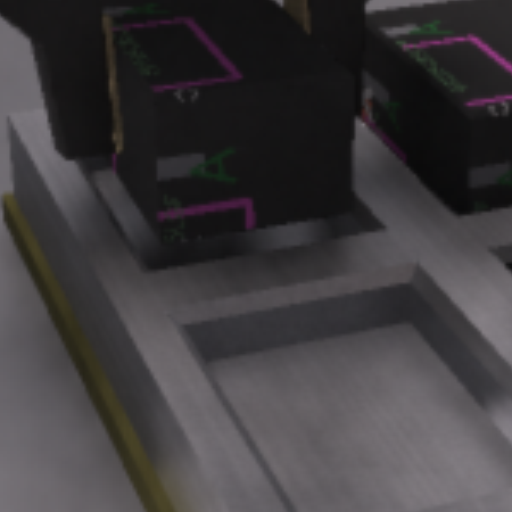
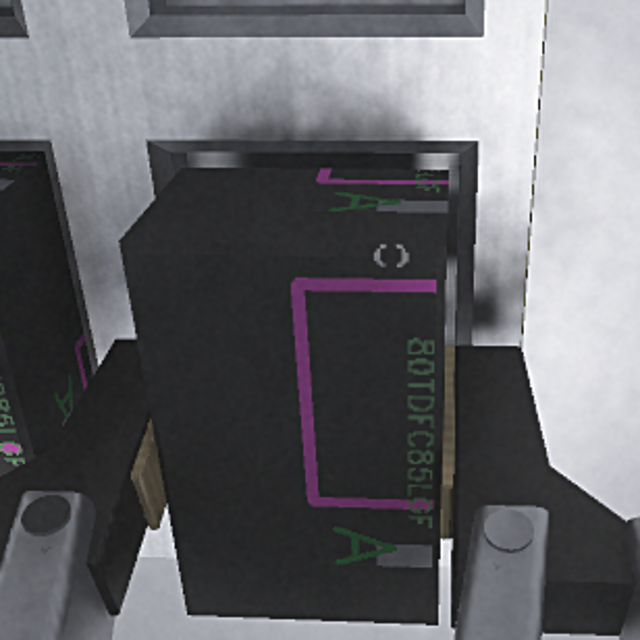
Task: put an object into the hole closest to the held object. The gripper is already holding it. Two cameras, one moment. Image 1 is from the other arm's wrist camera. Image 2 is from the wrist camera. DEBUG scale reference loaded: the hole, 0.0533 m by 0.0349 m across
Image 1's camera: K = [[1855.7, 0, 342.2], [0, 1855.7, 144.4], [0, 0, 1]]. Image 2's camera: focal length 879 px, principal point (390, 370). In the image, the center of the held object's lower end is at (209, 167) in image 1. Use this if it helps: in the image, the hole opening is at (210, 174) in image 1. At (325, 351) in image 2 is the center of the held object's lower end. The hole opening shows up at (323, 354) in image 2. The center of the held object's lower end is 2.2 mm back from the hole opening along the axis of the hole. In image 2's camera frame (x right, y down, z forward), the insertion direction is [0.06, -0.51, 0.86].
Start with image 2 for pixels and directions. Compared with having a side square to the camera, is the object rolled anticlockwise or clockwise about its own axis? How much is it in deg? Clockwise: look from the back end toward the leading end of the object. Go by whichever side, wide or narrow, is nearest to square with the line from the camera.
Anticlockwise, 15°

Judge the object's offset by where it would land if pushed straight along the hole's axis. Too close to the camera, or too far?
Too close.

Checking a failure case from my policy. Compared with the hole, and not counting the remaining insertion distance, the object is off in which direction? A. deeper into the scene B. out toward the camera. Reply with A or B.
B

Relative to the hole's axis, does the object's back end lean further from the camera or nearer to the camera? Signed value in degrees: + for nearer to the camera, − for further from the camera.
0
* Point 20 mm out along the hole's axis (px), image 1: (206, 61)
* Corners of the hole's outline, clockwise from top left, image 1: (67, 129), (259, 100), (371, 225), (152, 265)
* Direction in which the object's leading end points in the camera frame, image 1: [0.00, 0.91, 0.41]
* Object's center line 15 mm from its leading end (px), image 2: (309, 415)
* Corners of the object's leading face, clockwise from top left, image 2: (192, 172), (440, 174), (435, 497), (234, 491)
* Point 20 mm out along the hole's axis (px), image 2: (301, 442)
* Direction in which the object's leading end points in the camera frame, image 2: [0.06, -0.51, 0.86]
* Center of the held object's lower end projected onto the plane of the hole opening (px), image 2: (327, 343)
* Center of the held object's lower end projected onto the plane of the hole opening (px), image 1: (210, 179)

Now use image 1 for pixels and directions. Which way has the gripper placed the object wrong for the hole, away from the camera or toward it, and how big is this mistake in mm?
Toward the camera, 1.9 mm.

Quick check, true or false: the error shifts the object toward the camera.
True
